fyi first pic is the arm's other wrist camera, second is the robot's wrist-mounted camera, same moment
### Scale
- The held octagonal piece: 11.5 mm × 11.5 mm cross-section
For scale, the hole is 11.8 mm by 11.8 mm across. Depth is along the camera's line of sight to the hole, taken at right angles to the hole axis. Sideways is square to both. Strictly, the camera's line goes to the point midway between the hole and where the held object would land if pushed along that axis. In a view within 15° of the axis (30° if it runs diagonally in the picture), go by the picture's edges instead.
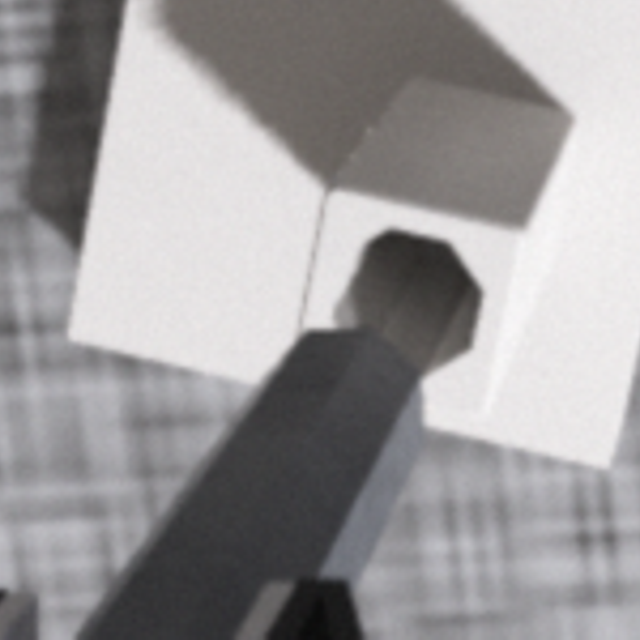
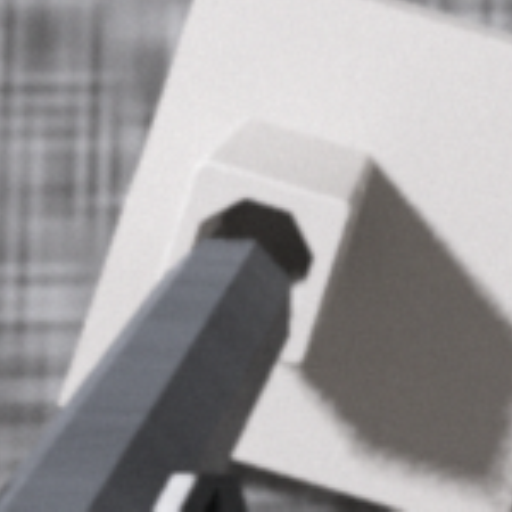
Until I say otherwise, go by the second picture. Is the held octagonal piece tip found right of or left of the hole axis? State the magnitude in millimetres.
0.6 mm right
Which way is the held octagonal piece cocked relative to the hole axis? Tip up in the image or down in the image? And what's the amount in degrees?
5.9° up
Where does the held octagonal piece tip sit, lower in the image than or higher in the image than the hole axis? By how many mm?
0.5 mm higher
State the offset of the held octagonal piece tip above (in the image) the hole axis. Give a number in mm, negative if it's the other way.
0.5
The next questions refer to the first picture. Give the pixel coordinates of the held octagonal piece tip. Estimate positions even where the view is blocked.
(344, 406)
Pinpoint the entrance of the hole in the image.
(406, 303)
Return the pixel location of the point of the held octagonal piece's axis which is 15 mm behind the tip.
(284, 508)
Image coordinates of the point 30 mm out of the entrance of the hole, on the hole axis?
(277, 531)
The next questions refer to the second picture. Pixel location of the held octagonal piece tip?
(227, 303)
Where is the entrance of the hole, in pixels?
(249, 263)
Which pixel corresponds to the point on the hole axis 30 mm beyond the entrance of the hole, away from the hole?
(182, 370)
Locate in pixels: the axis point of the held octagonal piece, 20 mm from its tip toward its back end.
(160, 412)
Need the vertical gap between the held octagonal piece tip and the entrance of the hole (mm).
14.4
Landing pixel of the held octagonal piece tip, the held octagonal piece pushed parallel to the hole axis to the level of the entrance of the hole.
(255, 258)
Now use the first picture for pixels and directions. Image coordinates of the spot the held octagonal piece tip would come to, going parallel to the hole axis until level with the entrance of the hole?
(399, 309)
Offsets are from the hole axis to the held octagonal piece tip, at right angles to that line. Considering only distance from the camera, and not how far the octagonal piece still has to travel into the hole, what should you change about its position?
Move it closer to the camera
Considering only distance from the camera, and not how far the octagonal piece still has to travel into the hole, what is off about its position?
It is too far from the camera
